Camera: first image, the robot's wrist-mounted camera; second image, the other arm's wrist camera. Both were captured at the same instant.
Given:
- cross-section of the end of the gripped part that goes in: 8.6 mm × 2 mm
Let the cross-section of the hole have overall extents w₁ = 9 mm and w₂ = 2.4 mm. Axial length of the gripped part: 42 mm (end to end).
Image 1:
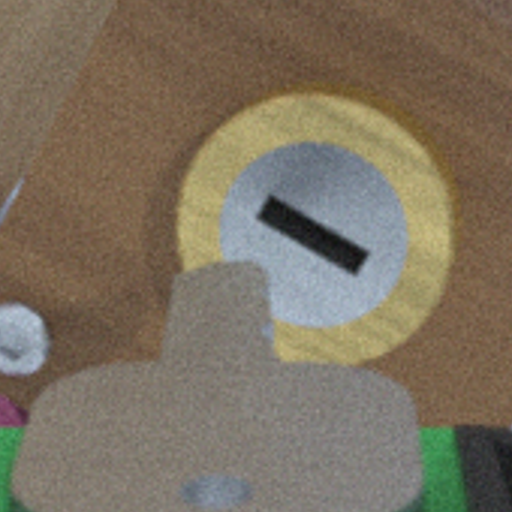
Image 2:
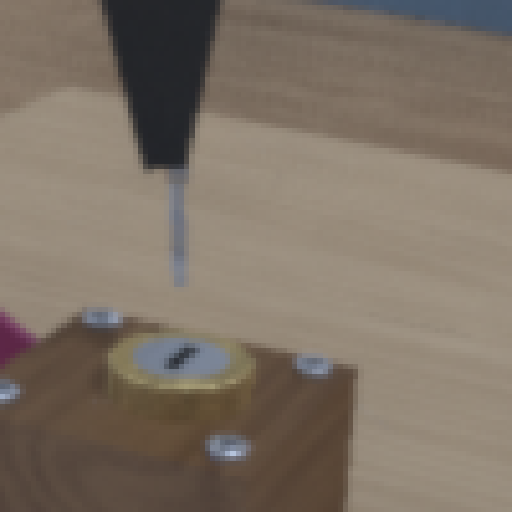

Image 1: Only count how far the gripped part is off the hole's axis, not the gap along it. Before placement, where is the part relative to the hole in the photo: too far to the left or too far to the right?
It's too far to the left.
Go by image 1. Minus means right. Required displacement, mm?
-3.8 mm
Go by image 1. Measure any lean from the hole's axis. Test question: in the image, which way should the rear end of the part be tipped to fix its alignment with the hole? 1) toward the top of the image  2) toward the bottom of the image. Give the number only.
1
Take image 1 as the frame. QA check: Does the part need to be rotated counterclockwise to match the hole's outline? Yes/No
No
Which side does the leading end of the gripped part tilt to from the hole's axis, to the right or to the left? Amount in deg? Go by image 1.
9° left
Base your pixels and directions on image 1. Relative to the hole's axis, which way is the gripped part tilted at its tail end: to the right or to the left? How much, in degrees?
9° right
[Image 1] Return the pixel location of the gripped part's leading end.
(237, 273)
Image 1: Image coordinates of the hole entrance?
(312, 235)
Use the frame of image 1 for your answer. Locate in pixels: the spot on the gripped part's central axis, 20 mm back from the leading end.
(227, 384)
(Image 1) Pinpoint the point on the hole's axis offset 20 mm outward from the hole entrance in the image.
(265, 308)
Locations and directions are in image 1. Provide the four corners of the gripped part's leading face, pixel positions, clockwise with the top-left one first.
(219, 260), (255, 260), (255, 286), (219, 286)
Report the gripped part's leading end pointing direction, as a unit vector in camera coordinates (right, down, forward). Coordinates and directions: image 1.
[0.00, -0.36, 0.93]
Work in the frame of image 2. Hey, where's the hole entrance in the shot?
(180, 357)
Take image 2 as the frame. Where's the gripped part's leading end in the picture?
(180, 281)
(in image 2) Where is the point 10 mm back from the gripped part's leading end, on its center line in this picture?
(178, 223)
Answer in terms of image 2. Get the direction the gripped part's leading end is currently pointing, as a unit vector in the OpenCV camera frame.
[0.02, 0.88, 0.48]
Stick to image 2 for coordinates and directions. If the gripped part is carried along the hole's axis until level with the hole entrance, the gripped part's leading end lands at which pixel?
(177, 347)
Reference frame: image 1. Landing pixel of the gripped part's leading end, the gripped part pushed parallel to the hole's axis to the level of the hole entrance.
(264, 237)
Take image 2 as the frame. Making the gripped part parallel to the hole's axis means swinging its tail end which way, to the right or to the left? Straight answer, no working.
right
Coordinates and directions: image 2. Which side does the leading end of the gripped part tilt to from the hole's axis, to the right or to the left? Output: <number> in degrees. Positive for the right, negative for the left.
4
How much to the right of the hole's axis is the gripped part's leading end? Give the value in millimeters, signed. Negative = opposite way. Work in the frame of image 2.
-0.6
